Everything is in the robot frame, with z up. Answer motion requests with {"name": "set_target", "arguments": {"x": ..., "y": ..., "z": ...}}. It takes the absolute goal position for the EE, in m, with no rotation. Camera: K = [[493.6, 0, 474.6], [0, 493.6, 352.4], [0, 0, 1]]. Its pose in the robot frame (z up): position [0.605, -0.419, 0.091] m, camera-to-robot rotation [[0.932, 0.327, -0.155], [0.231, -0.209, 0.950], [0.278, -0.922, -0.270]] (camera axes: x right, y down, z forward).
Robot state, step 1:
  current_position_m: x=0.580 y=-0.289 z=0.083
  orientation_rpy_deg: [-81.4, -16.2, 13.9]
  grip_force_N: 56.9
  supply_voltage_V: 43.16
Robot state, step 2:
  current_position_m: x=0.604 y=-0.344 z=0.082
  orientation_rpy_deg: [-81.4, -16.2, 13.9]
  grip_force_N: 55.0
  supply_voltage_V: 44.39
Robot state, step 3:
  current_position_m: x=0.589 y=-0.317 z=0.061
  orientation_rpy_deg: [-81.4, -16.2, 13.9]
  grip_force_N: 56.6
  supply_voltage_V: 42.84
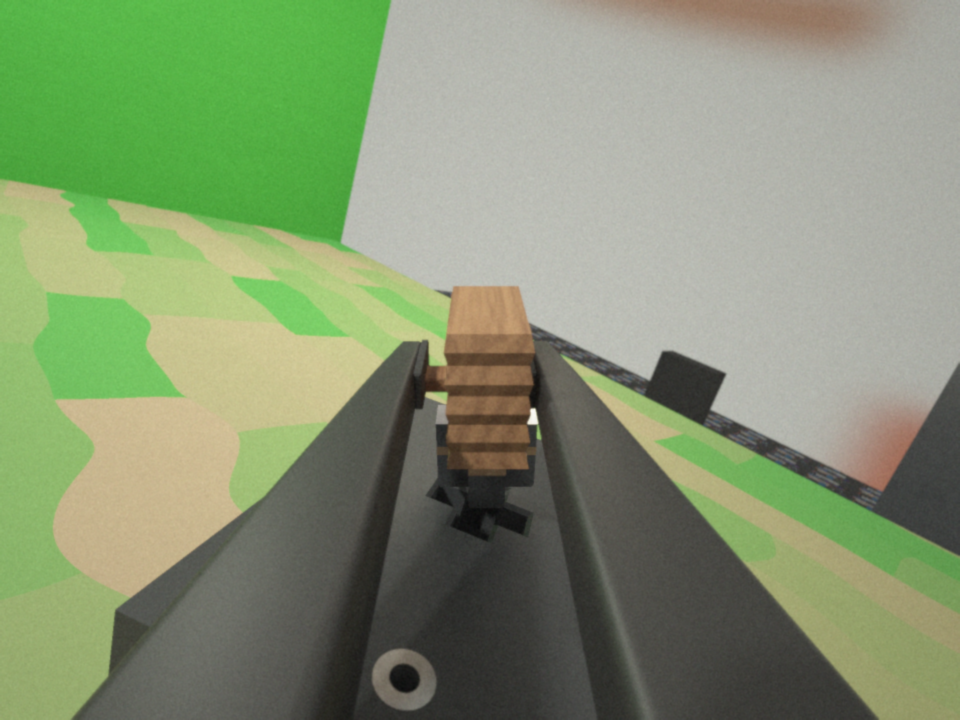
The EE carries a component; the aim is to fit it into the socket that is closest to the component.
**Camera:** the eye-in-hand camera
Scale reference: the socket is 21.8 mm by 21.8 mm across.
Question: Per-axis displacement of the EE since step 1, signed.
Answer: x=0.009 y=-0.028 z=-0.022
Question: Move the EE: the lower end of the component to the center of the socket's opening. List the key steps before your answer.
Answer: Now at x=0.589 y=-0.317 z=0.061
Move by x=0.001 y=-0.002 z=-0.006
x: 0.589 + 0.001 = 0.590
y: -0.317 - 0.002 = -0.319
z: 0.061 - 0.006 = 0.055
Final answer: {"name": "set_target", "arguments": {"x": 0.590, "y": -0.319, "z": 0.055}}
